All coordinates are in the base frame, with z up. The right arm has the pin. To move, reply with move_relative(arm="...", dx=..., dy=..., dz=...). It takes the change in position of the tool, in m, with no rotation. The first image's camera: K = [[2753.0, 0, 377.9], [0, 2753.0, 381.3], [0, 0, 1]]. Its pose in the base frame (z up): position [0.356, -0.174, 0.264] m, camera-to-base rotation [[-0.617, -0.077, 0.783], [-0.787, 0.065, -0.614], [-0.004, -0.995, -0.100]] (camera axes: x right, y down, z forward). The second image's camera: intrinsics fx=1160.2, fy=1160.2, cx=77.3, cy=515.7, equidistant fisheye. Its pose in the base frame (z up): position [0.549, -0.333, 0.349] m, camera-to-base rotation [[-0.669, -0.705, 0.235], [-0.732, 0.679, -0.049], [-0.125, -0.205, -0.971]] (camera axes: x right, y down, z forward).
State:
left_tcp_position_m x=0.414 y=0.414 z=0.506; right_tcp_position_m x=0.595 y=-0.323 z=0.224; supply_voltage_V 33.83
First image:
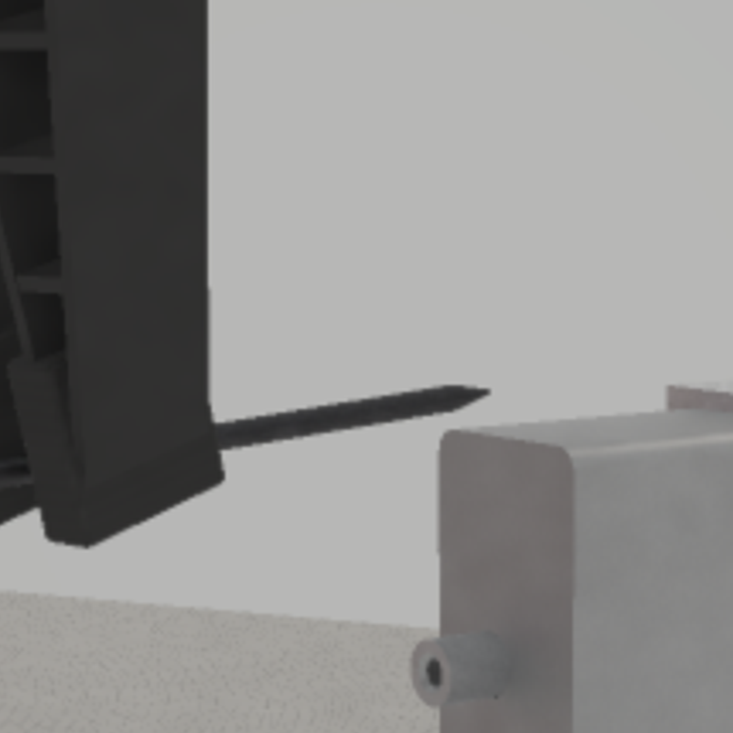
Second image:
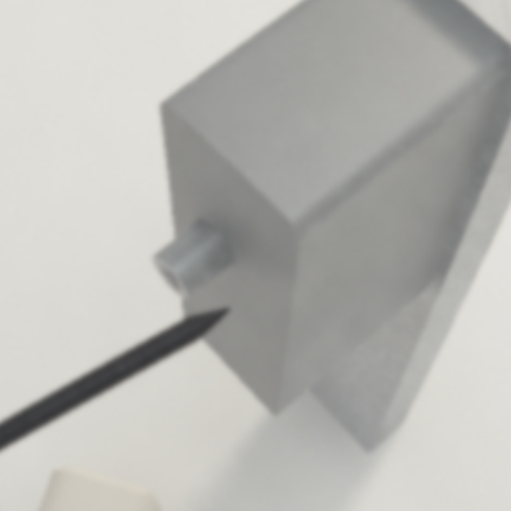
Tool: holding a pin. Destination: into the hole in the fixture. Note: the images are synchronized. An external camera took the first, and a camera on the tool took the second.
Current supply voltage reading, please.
33.83 V

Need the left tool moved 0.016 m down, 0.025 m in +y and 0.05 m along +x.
move_relative(arm="left", dx=0.050, dy=0.025, dz=-0.016)

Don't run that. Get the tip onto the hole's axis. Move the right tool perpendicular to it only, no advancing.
move_relative(arm="right", dx=0.020, dy=-0.001, dz=-0.035)
